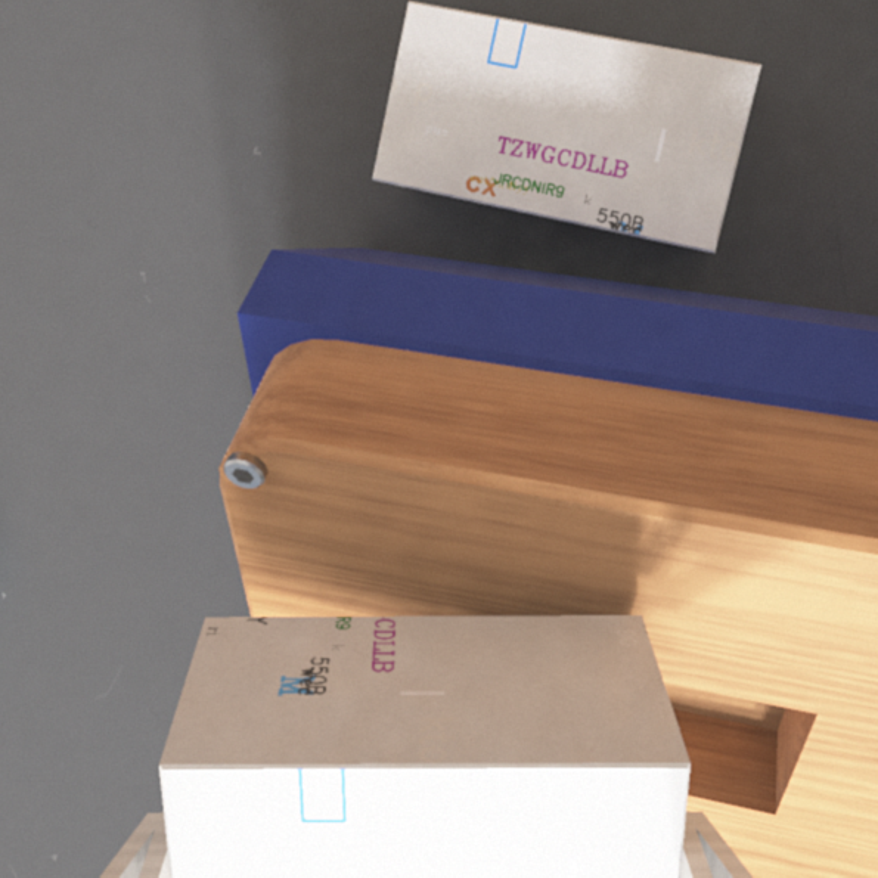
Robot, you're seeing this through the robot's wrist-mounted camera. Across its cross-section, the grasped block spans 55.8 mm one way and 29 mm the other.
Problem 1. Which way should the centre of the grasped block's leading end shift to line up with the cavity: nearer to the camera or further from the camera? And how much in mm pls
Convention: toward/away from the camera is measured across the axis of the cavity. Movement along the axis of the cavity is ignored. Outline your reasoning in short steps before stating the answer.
Leading end at (423, 708), cavity at (595, 725)
Gap along the axis ≈ 14.9 mm
Pushed straight in, it lands at (449, 614)
Its miss has a component of 72.5 px nearer to the camera
Scale that way ≈ 3.57 px/mm
Offset = 72.5 / 3.57 = 20.3 mm
Answer: further, 20.3 mm
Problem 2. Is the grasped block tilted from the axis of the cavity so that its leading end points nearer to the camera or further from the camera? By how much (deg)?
further, 25°
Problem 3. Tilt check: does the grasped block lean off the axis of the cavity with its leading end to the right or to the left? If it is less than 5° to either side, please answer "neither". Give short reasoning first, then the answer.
Leading end at (423, 708)
20 mm back along its center line: (424, 818)
If it were straight, that would be at (383, 857)
The difference has a component of 34.9 px to the right
At about 8.49 px/mm, that's 34.9 / 8.49 = 4.1 mm
Its back end leans asin(4.1 / 20) = 12° that way, so its leading end points to the left
Answer: left
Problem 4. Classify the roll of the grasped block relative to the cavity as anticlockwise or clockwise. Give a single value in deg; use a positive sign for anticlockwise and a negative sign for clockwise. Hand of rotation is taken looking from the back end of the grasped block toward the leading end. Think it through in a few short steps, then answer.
Across its leading end, its midline runs from (213, 709) to (634, 708)
Matched to the cavity, that would run from (213, 704) to (634, 712)
So it's rolled about 2° anticlockwise
Answer: 2
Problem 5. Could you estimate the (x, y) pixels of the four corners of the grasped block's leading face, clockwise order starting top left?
(205, 615), (641, 613), (628, 796), (220, 797)
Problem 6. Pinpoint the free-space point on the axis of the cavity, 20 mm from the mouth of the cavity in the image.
(576, 855)
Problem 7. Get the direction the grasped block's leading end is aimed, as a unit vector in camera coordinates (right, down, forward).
[0.01, -0.34, 0.94]
